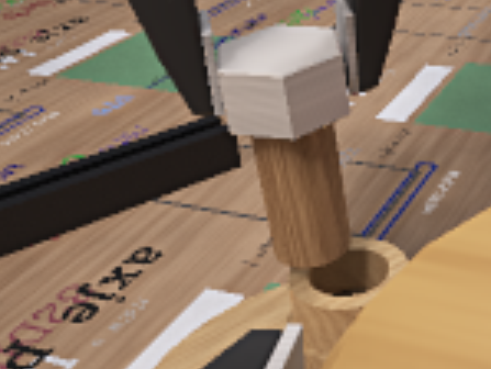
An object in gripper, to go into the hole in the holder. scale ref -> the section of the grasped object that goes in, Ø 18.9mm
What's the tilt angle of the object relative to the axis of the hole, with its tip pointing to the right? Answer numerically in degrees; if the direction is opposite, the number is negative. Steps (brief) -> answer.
Tip at [313, 244]
50 mm back along its center line: [280, 58]
If it were straight, that would be at [289, 54]
The difference has a component of 9.9 px to the left
At about 4.65 px/mm, that's 9.9 / 4.65 = 2.1 mm
Its top leans asin(2.1 / 50) = 2° that way, so its tip points to the right
Answer: 2
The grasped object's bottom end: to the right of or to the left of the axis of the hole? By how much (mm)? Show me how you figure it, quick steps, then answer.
Tip at [313, 244], hole at [349, 271]
Gap along the axis ≈ 5.9 mm
Pushed straight in, it lands at [315, 264]
Its miss has a component of 32.5 px to the left
Scale that way ≈ 4.13 px/mm
Offset = 32.5 / 4.13 = 7.9 mm
Answer: left, 7.9 mm
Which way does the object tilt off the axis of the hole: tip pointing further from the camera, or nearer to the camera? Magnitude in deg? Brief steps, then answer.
If it were straight, the object would be seen about 57° from end-on
It's seen about 56° from end-on
Its top leans 57 - 56 = 1° nearer to the camera, so its tip points further from the camera
Answer: further, 1°
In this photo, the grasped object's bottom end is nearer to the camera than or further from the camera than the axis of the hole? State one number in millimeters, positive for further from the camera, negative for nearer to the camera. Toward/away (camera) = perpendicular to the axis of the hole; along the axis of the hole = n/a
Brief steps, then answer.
Tip at [313, 244], hole at [349, 271]
Gap along the axis ≈ 5.9 mm
Pushed straight in, it lands at [315, 264]
Its miss has a component of 11.6 px further from the camera
Scale that way ≈ 2.34 px/mm
Offset = 11.6 / 2.34 = 5.0 mm
Answer: 5.0
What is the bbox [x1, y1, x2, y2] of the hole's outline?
[308, 248, 389, 296]
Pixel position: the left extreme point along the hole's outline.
[307, 277]
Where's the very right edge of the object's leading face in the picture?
[351, 237]
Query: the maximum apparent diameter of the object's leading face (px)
78 px
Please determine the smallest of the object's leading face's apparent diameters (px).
43 px
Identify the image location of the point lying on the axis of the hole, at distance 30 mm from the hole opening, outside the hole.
[337, 164]
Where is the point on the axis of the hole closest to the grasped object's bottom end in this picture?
[346, 251]
